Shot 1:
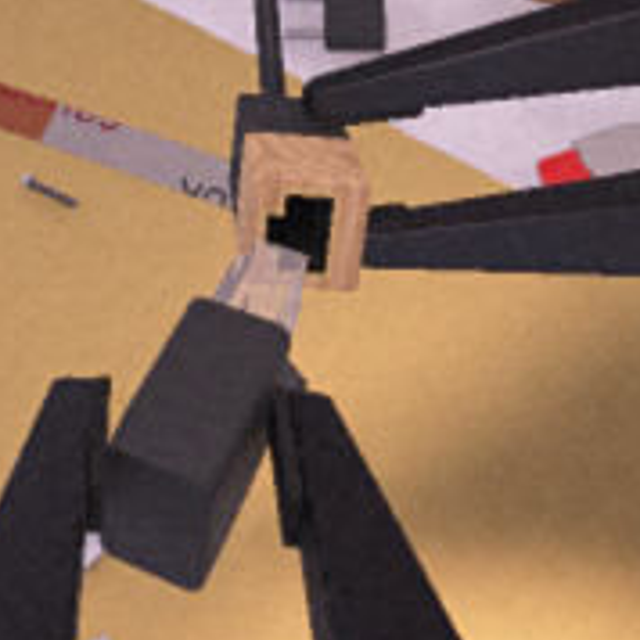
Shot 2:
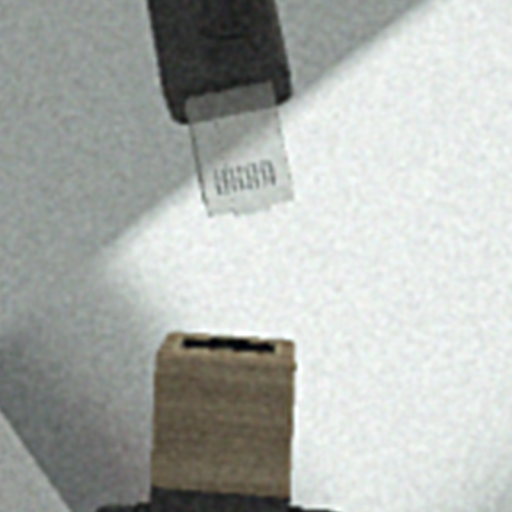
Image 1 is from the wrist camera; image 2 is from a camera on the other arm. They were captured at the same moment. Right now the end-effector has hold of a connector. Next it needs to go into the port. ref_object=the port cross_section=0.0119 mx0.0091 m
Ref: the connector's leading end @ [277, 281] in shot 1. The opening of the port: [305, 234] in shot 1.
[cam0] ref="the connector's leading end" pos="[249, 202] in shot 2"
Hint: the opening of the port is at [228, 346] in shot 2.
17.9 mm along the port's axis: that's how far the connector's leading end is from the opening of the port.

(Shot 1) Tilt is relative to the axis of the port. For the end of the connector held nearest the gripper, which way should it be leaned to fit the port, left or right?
right

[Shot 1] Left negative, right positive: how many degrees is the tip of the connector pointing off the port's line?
25°

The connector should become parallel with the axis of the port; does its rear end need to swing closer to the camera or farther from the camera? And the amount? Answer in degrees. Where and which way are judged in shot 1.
Closer, 7°

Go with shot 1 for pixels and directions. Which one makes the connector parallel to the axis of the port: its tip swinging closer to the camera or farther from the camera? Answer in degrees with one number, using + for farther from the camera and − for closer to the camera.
7

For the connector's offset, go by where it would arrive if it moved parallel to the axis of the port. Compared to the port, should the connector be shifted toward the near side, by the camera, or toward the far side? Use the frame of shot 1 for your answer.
Toward the far side, 3.4 mm.

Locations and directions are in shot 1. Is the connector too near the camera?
Yes

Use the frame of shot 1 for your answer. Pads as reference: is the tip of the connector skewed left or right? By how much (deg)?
Right, 23°
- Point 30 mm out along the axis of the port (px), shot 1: [336, 350]
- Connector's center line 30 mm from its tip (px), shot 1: [187, 455]
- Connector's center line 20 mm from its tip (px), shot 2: [223, 66]
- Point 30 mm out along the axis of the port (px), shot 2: [238, 106]
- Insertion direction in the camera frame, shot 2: [-0.04, 1.00, 0.06]
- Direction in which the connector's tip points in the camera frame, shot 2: [0.14, 0.93, -0.35]
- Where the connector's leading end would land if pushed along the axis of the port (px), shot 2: [243, 338]
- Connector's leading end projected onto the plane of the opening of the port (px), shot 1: [264, 219]
